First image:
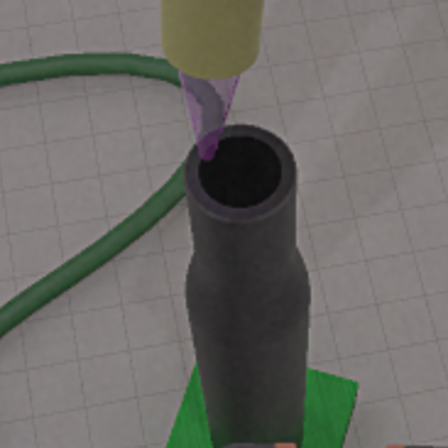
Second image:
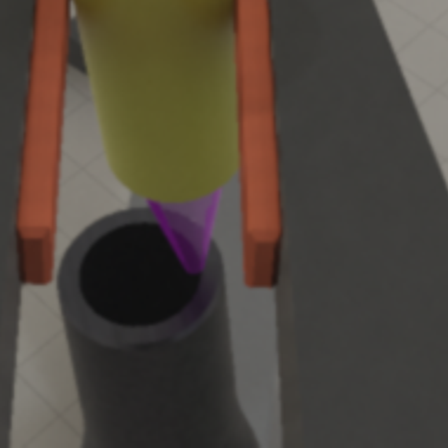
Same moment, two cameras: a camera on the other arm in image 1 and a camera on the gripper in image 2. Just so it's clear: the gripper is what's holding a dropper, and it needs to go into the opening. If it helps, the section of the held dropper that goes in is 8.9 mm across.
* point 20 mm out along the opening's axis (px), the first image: [234, 84]
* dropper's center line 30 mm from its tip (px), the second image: [166, 78]
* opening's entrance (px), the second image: [139, 273]
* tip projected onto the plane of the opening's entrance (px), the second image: [194, 266]
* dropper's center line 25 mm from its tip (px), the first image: [211, 19]
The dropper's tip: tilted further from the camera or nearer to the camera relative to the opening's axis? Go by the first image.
nearer
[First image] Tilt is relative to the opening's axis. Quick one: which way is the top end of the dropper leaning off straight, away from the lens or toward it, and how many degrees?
Away from the lens, 6.6°
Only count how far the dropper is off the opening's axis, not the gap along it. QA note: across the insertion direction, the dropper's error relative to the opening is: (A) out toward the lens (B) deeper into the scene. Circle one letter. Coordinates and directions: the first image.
B
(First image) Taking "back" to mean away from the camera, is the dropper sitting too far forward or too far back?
too far back
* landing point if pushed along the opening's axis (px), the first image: [207, 156]
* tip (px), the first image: [206, 155]
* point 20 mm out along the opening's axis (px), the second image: [117, 127]
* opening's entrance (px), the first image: [240, 171]
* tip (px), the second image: [194, 264]
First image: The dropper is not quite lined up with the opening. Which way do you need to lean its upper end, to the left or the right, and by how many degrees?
To the left, 5.1°
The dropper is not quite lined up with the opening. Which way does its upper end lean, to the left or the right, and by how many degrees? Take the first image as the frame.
To the right, 5.1°
